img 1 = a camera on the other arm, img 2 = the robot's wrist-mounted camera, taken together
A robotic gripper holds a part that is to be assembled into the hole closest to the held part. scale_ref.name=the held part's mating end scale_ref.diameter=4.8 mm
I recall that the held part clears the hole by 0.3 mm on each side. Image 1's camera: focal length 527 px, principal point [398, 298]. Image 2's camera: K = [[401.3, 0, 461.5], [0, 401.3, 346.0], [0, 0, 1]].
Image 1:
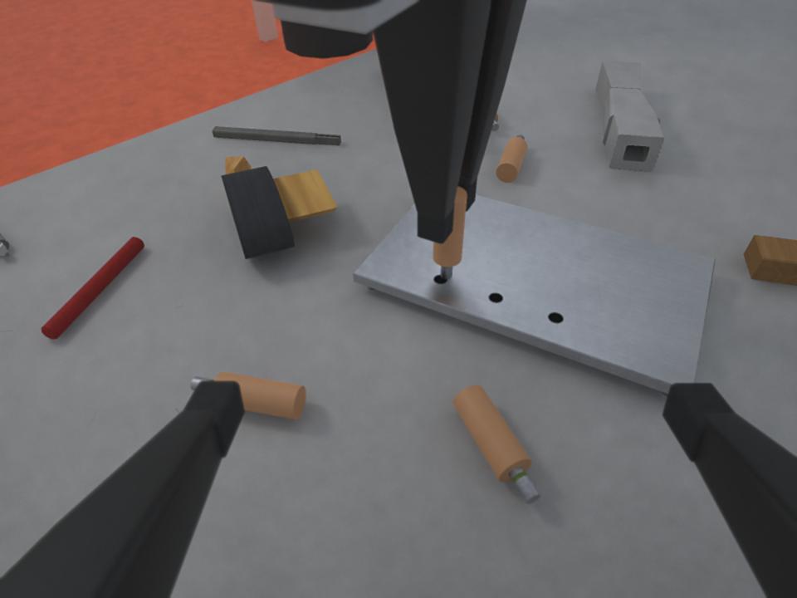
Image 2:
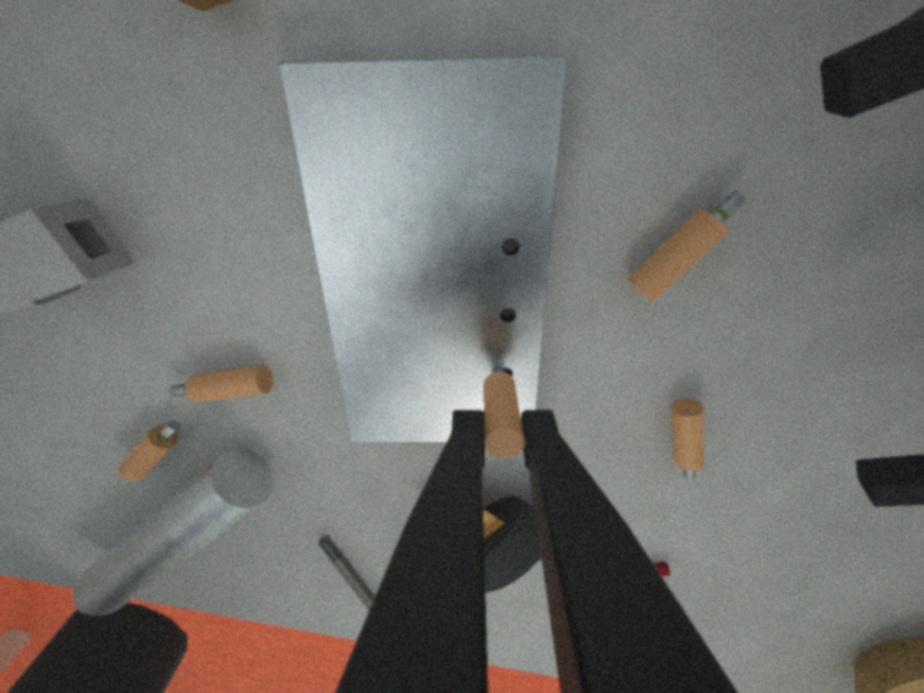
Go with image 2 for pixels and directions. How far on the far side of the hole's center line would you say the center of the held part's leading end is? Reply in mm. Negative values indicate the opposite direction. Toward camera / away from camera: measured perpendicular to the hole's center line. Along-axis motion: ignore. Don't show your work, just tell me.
-2
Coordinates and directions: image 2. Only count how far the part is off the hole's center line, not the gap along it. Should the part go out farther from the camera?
Yes
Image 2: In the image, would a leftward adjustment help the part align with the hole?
No
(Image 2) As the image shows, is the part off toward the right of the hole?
No
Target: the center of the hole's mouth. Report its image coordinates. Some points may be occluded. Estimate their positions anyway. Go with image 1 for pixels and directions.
[440, 279]
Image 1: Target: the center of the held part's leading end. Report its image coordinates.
[446, 275]
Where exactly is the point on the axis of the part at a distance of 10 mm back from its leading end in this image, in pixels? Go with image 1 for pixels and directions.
[447, 256]
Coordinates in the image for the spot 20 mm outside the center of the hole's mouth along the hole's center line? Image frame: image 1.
[442, 239]
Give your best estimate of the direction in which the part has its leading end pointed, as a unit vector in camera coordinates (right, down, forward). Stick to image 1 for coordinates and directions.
[0.02, 0.71, 0.70]
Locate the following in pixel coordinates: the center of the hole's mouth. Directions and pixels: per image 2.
[505, 373]
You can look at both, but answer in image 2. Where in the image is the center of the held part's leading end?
[497, 371]
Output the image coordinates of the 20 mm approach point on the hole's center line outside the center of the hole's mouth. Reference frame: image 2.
[509, 406]
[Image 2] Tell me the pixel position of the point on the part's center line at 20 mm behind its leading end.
[500, 403]
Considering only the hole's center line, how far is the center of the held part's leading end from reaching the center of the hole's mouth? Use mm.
0 mm
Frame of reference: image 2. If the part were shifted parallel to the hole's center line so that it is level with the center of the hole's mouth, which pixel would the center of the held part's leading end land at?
[497, 370]
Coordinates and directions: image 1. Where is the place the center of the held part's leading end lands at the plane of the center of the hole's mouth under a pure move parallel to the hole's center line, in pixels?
[446, 275]
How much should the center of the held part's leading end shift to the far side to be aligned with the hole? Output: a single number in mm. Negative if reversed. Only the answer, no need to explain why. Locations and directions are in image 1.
-2
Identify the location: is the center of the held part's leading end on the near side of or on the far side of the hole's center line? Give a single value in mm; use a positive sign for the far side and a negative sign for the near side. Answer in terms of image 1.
2
